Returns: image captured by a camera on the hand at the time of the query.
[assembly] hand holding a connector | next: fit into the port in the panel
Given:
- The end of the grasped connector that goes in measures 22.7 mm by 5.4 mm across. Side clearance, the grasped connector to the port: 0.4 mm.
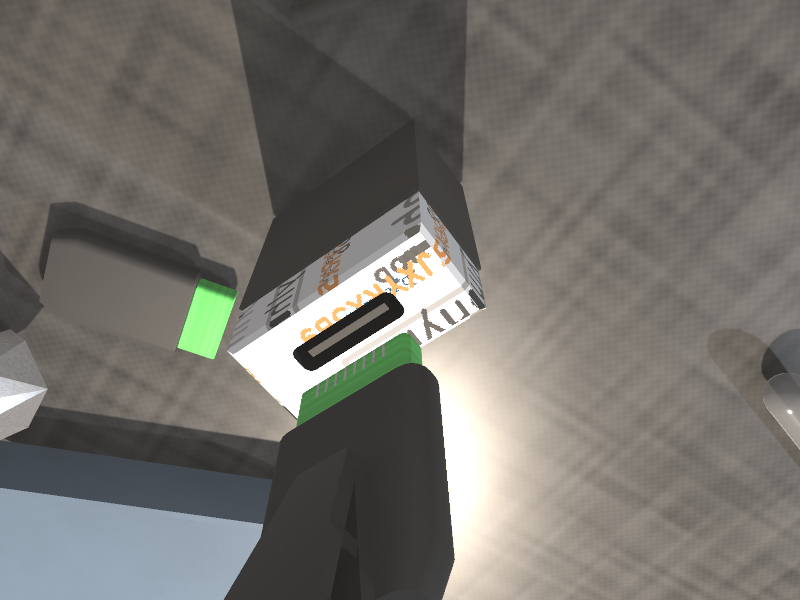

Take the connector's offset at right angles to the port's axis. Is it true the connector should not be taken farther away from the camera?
No

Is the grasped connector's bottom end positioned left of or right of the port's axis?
right

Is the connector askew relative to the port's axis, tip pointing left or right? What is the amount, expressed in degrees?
0°

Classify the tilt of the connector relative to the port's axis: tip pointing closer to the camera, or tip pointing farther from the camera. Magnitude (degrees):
1° closer
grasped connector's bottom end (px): [360, 373]
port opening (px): [347, 332]
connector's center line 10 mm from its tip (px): [357, 411]
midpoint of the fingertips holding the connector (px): [357, 495]
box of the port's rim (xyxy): [293, 292, 404, 370]
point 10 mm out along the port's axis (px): [344, 362]
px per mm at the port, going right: 5.4
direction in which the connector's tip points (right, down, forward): [-0.01, -0.50, 0.86]
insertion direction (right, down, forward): [-0.01, -0.49, 0.87]
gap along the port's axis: 15.0 mm
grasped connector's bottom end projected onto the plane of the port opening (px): [364, 327]
